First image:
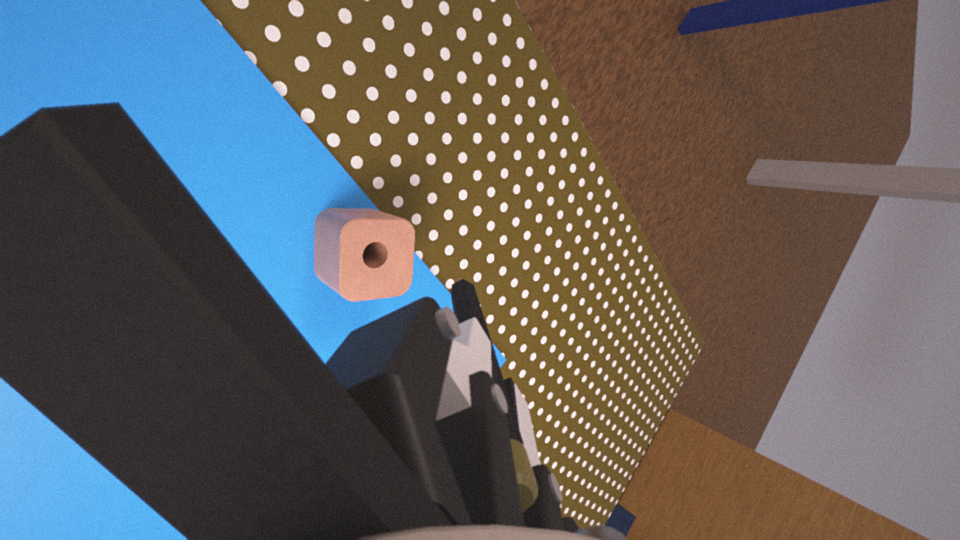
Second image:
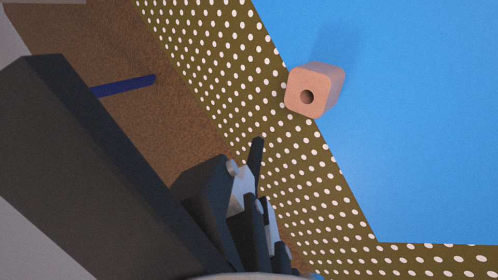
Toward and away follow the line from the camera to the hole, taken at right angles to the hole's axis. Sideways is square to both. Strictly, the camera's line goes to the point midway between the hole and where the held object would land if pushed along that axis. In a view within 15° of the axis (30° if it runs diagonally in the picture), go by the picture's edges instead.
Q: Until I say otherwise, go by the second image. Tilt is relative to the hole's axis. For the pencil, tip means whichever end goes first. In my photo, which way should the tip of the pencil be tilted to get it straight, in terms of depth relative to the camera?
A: Toward the camera
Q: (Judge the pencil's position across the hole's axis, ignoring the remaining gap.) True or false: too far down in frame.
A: True
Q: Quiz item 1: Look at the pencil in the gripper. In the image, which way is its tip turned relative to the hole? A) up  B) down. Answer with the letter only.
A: A
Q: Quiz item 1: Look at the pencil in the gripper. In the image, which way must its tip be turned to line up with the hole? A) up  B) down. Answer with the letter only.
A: B
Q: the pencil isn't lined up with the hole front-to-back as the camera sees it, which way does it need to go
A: forward, toward the camera
